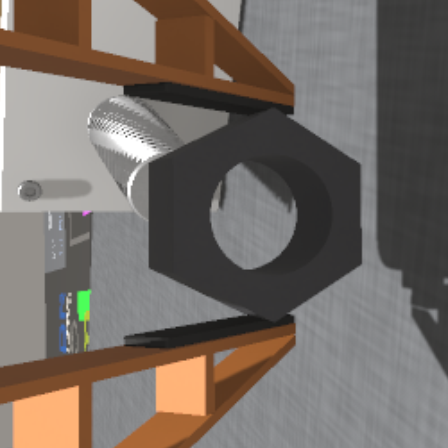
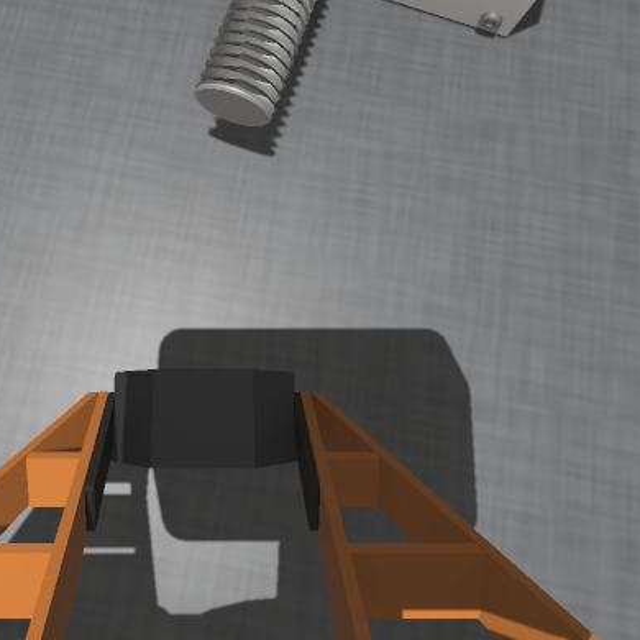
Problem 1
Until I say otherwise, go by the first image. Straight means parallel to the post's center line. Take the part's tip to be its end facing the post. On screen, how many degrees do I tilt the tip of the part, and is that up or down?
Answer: 19°, up
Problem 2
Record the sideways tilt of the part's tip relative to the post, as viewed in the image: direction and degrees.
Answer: Left, 5°
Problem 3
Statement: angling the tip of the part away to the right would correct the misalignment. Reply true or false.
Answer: true
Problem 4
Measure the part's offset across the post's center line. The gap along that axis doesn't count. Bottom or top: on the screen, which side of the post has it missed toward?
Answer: top
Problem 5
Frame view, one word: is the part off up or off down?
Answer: up
